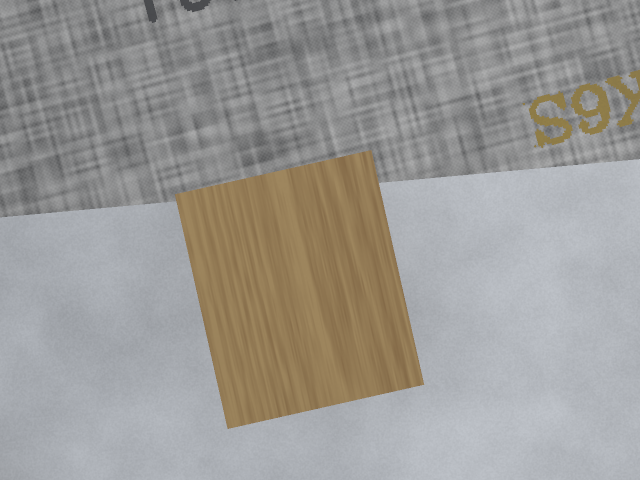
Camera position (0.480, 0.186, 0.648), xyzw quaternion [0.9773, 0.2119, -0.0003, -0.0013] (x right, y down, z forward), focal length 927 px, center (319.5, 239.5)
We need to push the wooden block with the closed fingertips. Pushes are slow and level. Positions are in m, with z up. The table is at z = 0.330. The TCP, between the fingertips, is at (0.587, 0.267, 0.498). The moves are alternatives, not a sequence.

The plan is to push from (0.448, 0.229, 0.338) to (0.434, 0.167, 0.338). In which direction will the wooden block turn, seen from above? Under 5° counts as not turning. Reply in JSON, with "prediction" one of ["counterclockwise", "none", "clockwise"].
{"prediction": "counterclockwise"}

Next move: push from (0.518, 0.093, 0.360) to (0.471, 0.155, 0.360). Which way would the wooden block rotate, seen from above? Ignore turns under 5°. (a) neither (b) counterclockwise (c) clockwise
c

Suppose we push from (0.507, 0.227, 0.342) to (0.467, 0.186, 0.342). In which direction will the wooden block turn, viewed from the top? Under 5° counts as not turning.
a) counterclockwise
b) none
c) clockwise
a

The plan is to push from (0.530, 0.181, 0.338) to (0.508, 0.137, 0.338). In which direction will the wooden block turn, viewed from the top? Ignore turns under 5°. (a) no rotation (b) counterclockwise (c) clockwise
c

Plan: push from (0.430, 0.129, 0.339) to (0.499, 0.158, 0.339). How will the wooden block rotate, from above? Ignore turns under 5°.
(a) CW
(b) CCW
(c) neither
b
